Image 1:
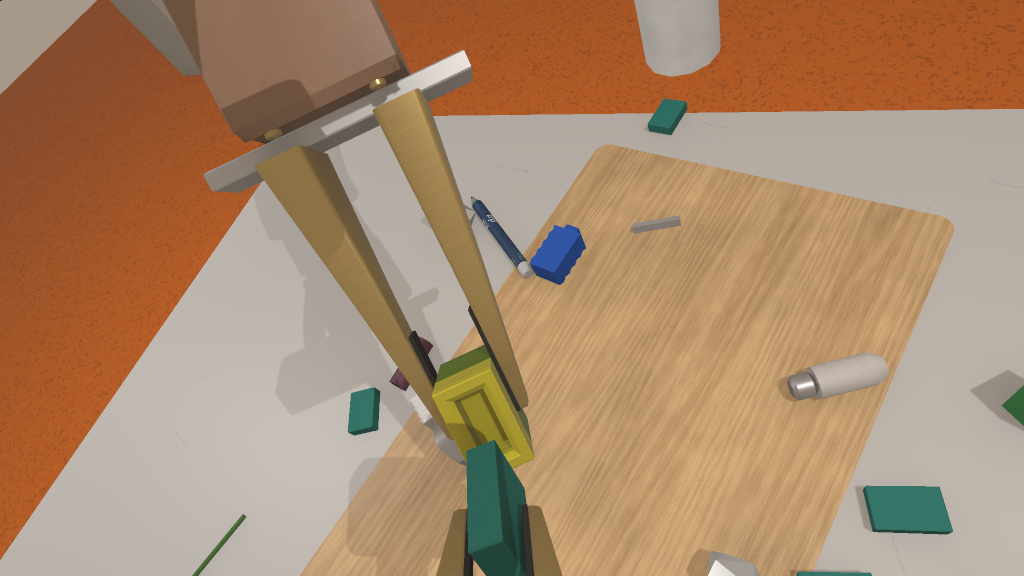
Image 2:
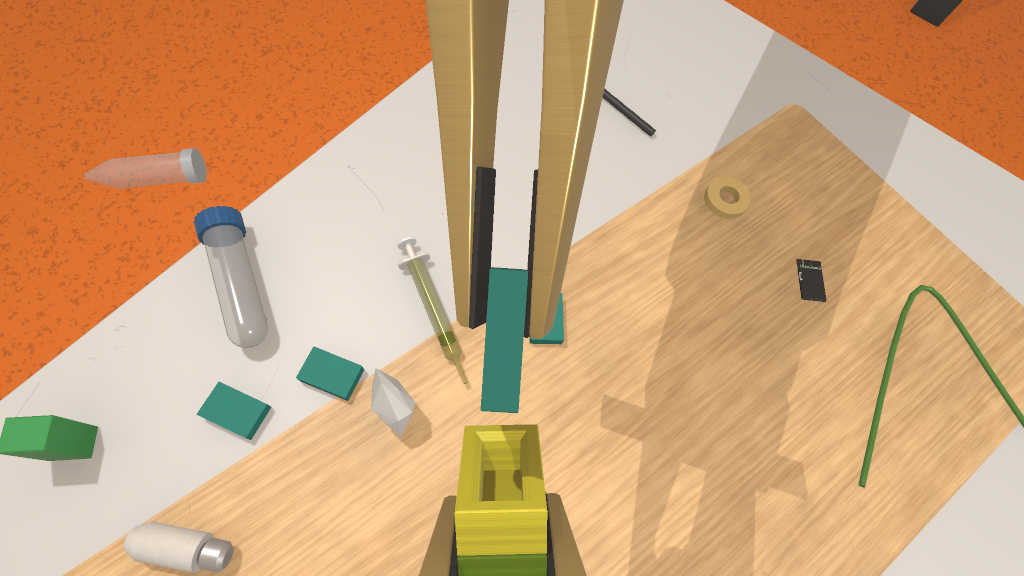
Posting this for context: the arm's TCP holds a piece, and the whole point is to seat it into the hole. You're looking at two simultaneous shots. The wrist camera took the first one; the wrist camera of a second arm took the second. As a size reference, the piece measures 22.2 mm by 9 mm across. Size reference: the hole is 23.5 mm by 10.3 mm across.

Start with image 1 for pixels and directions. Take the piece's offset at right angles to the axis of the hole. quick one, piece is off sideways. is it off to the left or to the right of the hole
to the right
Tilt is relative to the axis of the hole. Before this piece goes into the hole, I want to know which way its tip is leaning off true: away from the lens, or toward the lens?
Toward the lens
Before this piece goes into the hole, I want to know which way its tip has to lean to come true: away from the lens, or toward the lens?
Away from the lens
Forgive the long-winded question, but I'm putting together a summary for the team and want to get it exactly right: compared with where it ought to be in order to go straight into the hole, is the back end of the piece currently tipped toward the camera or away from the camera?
Away
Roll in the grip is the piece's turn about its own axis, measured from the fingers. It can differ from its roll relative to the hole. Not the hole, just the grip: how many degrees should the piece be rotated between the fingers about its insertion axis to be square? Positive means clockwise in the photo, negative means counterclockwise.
23°
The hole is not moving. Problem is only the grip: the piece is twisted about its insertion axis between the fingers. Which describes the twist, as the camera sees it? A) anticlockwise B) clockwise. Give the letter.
A
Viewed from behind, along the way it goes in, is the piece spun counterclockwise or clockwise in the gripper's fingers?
counterclockwise
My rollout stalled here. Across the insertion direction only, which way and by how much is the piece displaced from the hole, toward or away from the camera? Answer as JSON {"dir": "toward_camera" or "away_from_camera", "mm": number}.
{"dir": "away_from_camera", "mm": 7}
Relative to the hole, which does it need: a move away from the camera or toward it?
toward
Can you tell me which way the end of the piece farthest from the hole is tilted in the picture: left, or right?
Right
